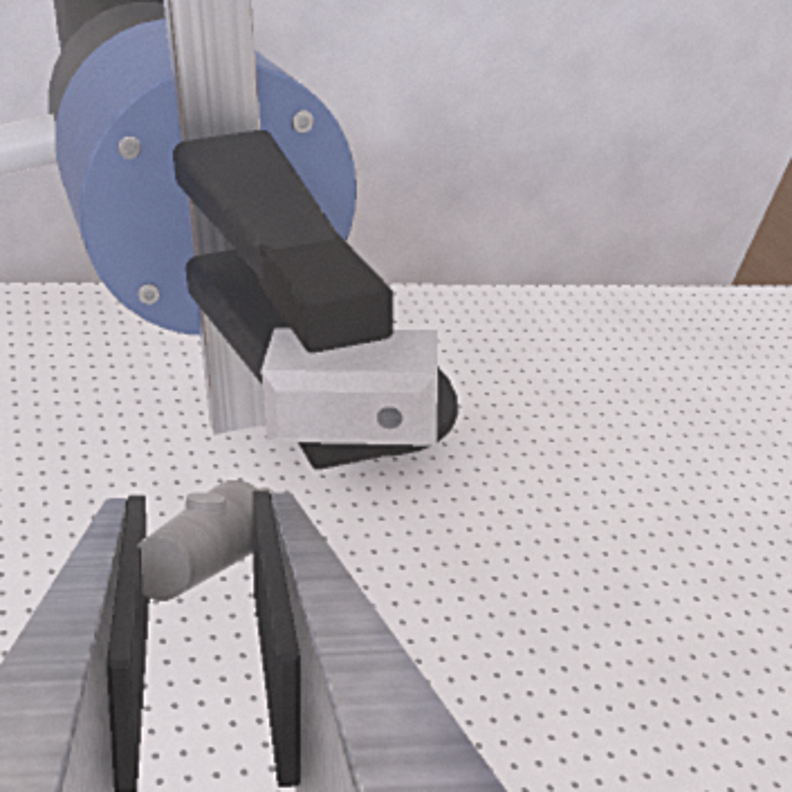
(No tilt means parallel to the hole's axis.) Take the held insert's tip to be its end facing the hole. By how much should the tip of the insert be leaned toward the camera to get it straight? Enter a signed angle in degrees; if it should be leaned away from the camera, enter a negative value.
21°
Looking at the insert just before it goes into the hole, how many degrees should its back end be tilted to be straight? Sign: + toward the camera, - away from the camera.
-21°
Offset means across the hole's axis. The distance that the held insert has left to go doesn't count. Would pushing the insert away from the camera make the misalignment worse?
Yes
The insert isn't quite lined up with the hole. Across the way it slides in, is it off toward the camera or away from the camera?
away
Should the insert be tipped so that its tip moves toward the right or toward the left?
Its tip should move toward the left.
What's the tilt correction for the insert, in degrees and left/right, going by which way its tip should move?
13° left
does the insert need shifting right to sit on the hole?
yes
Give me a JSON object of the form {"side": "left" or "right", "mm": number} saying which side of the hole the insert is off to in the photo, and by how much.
{"side": "left", "mm": 15.4}
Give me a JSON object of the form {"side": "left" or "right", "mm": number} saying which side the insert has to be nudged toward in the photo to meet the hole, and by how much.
{"side": "right", "mm": 15.4}
